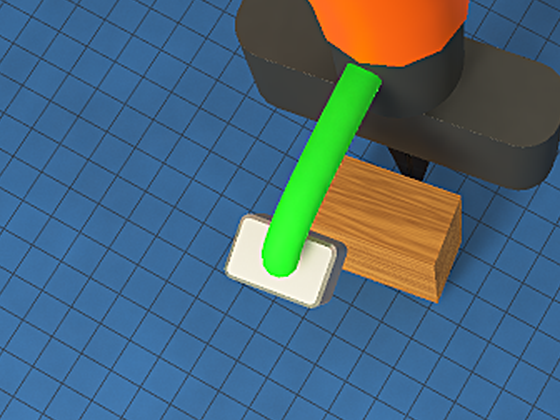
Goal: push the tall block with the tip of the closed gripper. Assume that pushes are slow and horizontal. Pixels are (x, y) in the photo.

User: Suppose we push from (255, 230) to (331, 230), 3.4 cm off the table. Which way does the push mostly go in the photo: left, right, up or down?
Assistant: right

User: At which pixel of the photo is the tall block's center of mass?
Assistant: (383, 229)

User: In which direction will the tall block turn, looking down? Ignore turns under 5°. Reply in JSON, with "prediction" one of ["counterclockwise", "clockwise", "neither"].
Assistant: {"prediction": "neither"}
